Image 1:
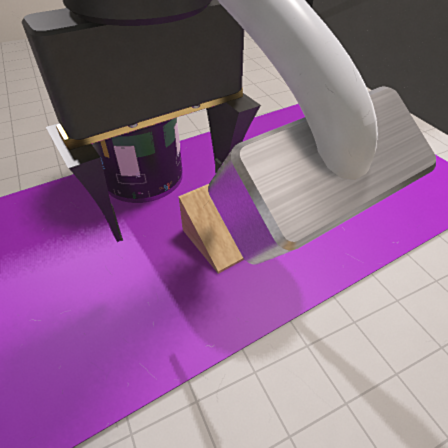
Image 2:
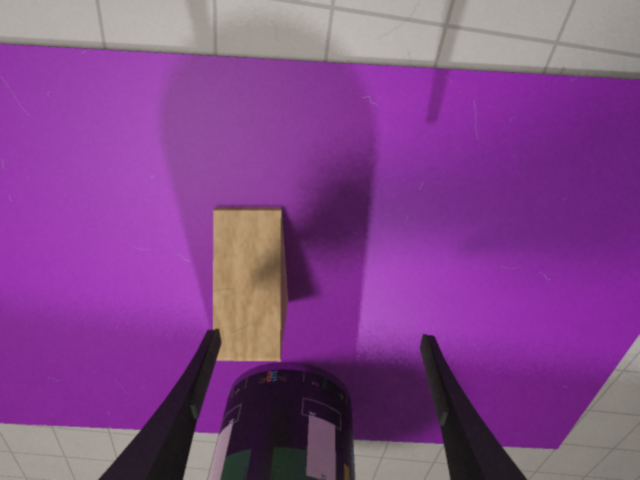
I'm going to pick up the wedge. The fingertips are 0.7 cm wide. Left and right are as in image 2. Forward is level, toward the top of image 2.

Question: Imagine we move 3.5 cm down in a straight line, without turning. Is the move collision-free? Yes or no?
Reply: No
